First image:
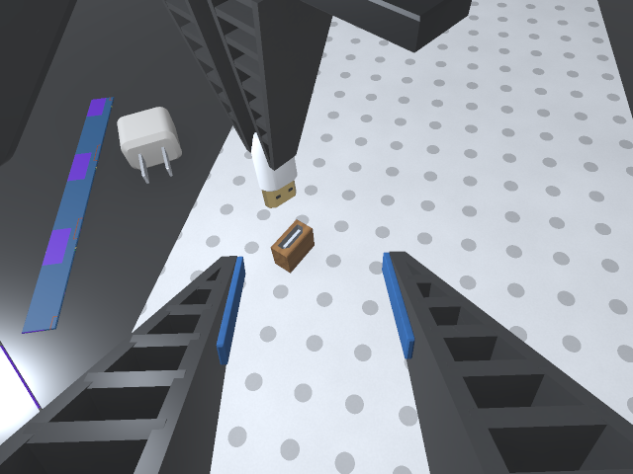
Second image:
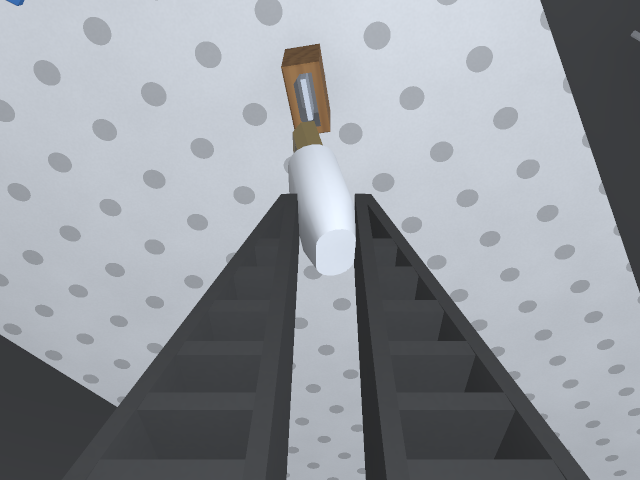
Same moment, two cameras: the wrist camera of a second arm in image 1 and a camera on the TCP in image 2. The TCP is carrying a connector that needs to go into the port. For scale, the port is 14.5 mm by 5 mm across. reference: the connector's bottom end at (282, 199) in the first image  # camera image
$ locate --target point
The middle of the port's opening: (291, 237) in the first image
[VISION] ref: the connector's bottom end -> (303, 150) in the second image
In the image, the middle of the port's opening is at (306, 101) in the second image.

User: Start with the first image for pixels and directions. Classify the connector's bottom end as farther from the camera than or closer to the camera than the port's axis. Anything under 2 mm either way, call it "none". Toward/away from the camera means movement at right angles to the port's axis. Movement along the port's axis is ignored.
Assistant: none
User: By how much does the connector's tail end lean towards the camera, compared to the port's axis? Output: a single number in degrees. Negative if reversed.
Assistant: -14.6
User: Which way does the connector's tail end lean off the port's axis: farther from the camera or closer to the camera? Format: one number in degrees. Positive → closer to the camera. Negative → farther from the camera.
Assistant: -14.6
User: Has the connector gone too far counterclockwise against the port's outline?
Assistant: No
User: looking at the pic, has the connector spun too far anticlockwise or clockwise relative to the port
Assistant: clockwise
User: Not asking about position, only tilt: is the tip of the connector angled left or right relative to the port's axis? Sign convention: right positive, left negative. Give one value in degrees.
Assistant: 0.4
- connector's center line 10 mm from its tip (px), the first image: (278, 178)
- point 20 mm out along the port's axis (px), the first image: (286, 210)
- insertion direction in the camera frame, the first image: [0.06, 0.56, 0.83]
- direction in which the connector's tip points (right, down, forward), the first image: [0.11, 0.74, 0.66]
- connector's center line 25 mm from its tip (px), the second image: (329, 233)
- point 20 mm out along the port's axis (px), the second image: (303, 137)
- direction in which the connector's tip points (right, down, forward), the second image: [-0.21, -0.70, 0.68]
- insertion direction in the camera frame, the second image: [0.00, -0.62, 0.79]
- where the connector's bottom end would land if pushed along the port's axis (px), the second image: (307, 99)
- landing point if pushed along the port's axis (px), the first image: (290, 237)
